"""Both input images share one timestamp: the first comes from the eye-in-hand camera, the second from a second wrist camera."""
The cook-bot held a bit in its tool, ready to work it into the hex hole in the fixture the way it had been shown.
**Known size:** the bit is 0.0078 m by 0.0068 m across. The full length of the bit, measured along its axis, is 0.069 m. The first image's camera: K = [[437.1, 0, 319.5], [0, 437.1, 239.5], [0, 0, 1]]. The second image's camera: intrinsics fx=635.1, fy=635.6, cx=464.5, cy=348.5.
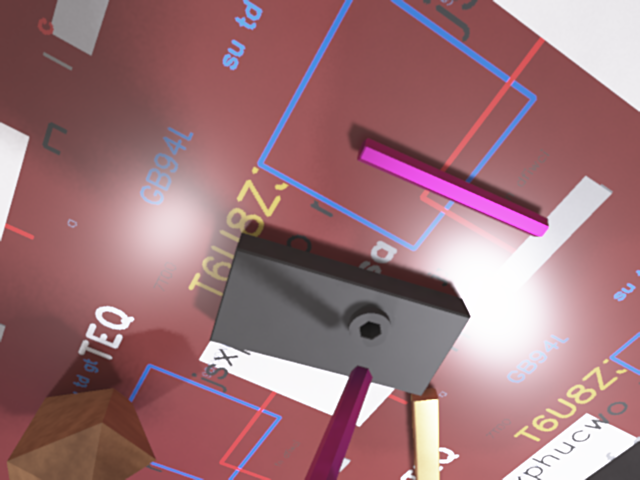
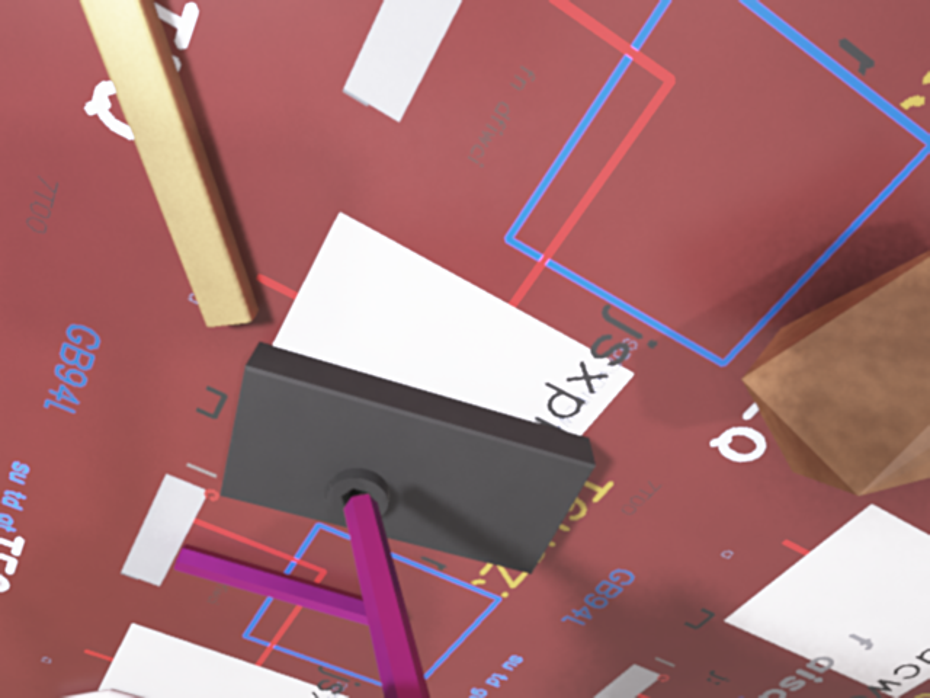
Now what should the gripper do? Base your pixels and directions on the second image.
Swing the bit's back end 20° to the left, pivoting on its tip. Twist it 16° clockwise, as seen from its back end. Move the bit 0.8 mm to the left and 10.3 mm further from the camera. Then slide it straight in.
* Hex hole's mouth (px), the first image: [370, 330]
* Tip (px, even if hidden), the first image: [362, 373]
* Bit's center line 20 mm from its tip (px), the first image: [346, 414]
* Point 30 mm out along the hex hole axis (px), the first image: [380, 397]
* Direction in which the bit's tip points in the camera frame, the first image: [0.33, -0.35, 0.88]
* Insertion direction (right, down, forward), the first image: [0.00, -0.47, 0.88]
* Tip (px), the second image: [360, 504]
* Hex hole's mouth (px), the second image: [357, 501]
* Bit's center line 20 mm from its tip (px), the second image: [378, 578]
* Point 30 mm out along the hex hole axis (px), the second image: [334, 603]
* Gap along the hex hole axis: 11.0 mm
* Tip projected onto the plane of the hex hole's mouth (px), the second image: [367, 471]
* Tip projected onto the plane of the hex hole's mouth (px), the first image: [359, 351]
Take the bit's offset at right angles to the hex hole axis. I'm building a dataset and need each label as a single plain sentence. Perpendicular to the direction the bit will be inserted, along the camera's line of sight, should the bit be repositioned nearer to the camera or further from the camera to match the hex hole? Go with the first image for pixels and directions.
It should be repositioned nearer to the camera.
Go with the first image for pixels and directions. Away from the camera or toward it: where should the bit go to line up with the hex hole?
Toward it
